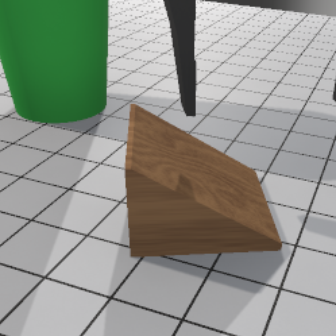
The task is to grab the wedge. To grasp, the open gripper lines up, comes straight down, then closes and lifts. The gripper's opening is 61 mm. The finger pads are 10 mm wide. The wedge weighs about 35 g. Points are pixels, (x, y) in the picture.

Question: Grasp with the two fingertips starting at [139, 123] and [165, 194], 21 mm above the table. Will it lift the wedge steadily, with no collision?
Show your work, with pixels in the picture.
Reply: Way in: a finger hits the wedge at [152, 170].
Answer: No.
